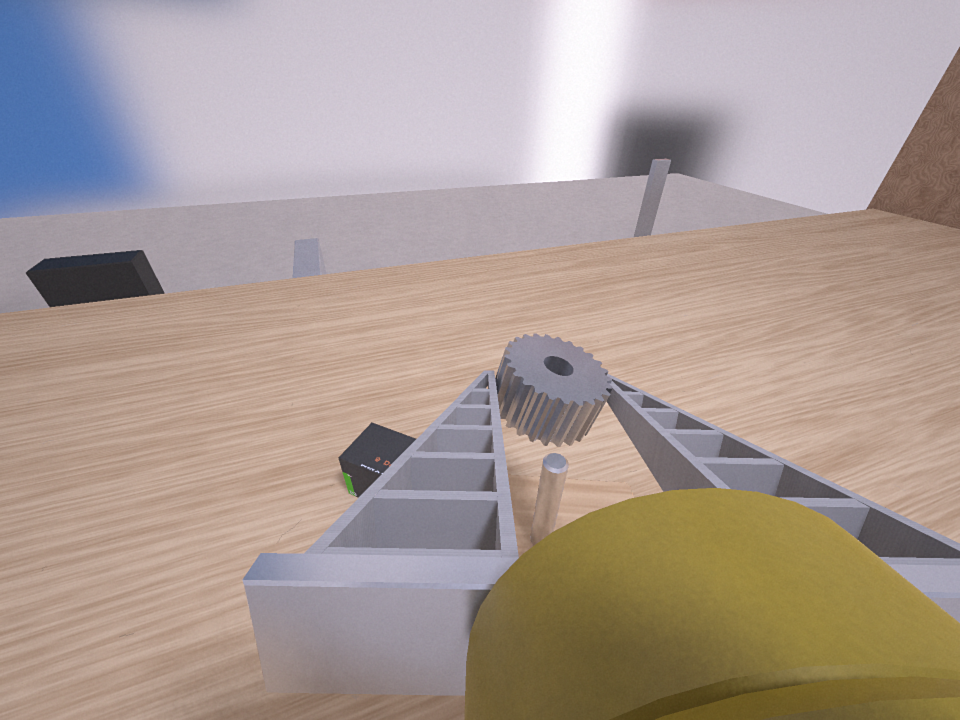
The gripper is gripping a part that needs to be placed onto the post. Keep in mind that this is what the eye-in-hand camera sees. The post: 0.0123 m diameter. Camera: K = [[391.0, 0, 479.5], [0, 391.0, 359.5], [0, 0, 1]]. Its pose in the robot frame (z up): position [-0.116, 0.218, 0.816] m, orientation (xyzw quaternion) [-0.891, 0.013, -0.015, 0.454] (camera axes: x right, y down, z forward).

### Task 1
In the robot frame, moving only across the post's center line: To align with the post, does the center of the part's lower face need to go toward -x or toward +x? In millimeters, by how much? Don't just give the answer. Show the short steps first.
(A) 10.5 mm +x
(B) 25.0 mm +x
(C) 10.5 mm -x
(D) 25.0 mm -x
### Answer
Move to the right ≈ 11.0 mm, along [0.96, -0.29, 0.00]
Move further from the camera ≈ -0.1 mm, along [0.29, 0.96, 0.00]
x: 11.0 × 0.96 + -0.1 × 0.29 = 10.5 mm
Answer: A
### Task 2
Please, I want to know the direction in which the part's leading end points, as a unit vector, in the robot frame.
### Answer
[-0.22, 0.02, -0.98]
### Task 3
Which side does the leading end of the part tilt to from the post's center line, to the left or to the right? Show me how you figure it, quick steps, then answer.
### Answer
Leading end at (540, 406)
20 mm back along its center line: (556, 371)
If it were straight, that would be at (545, 369)
The difference has a component of 10.7 px to the right
At about 2.51 px/mm, that's 10.7 / 2.51 = 4.3 mm
Its tail end leans asin(4.3 / 20) = 12° that way, so its leading end points to the left
Answer: left
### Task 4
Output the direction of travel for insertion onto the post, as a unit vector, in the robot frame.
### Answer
[0.00, 0.00, -1.00]
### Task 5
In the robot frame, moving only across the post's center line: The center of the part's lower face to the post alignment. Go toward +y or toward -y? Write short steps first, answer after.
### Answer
Move to the right ≈ 11.0 mm, along [0.96, -0.29, 0.00]
Move further from the camera ≈ -0.1 mm, along [0.29, 0.96, 0.00]
y: 11.0 × -0.29 + -0.1 × 0.96 = -3.3 mm
Answer: -y
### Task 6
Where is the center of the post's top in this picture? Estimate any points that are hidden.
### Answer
(556, 460)
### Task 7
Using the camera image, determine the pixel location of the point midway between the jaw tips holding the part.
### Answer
(544, 377)
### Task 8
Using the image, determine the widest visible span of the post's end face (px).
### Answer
20
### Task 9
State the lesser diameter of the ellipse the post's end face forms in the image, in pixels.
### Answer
15
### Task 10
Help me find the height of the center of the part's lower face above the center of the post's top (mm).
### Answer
32.4
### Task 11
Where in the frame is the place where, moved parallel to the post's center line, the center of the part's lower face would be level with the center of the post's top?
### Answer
(533, 455)
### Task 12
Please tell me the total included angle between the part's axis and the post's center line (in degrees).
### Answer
13
